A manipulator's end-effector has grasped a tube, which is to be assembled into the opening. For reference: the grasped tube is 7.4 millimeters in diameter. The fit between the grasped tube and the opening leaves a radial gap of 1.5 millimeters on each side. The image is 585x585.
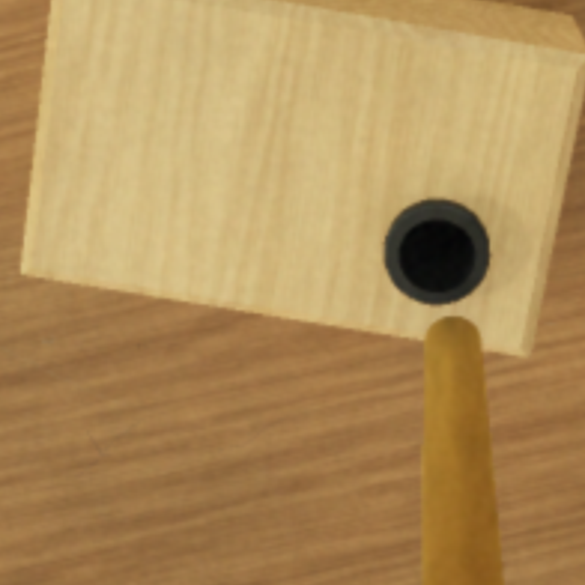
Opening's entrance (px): (436, 256)
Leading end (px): (453, 342)
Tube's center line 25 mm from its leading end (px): (456, 422)
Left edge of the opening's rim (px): (398, 256)
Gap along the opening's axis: 0.99 cm
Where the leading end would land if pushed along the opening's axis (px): (452, 315)

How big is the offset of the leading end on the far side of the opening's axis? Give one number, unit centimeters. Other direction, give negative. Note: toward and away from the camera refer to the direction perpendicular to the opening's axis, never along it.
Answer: +0.84
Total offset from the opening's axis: 0.86 cm
